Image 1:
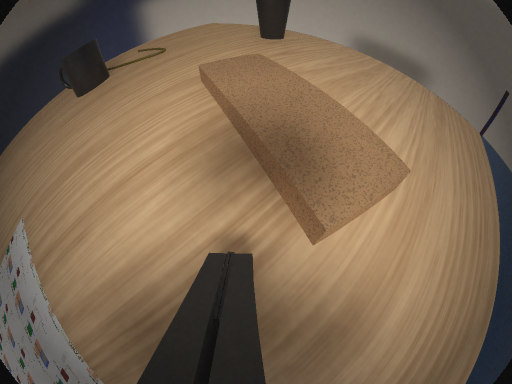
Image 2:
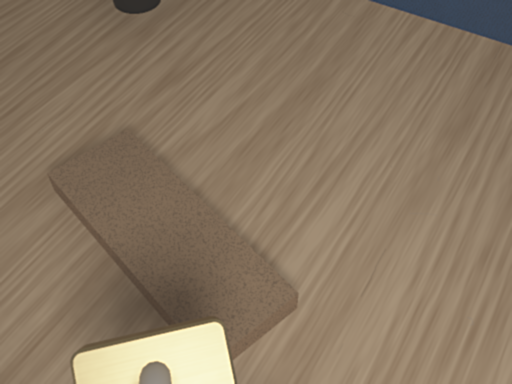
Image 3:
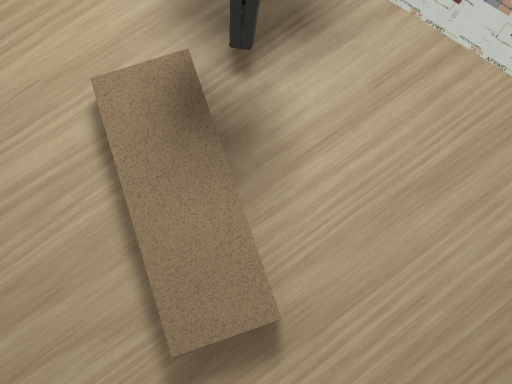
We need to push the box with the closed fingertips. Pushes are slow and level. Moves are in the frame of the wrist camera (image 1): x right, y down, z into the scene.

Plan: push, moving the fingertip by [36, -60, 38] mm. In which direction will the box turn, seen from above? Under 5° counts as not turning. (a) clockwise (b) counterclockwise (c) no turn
b

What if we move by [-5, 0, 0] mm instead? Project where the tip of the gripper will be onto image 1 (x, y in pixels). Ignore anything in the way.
[221, 268]
